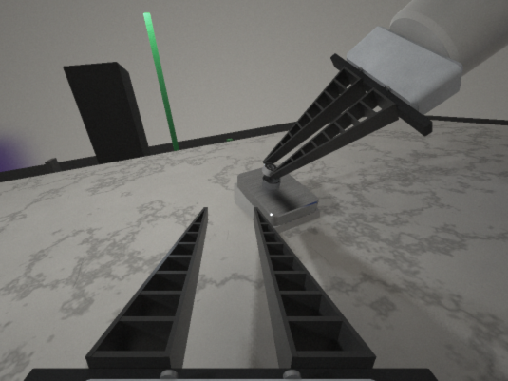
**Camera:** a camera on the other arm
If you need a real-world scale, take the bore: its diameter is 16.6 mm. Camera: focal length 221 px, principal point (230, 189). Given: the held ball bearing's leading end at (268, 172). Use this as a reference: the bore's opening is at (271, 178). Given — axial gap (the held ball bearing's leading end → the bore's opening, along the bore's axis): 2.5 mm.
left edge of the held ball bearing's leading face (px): (261, 169)
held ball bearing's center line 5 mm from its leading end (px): (270, 168)
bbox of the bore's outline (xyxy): [263, 174, 279, 183]
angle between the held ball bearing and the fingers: 31.3°
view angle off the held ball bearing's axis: 57.6°
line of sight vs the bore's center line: 55.7°
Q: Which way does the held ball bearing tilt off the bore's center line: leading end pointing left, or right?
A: left
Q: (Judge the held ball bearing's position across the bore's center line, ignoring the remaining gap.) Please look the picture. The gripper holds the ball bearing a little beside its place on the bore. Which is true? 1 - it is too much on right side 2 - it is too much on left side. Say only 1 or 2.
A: 2
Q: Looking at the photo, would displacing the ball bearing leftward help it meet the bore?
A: No
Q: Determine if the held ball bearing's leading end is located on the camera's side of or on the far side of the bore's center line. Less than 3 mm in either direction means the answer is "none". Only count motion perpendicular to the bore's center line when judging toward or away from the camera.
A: far side
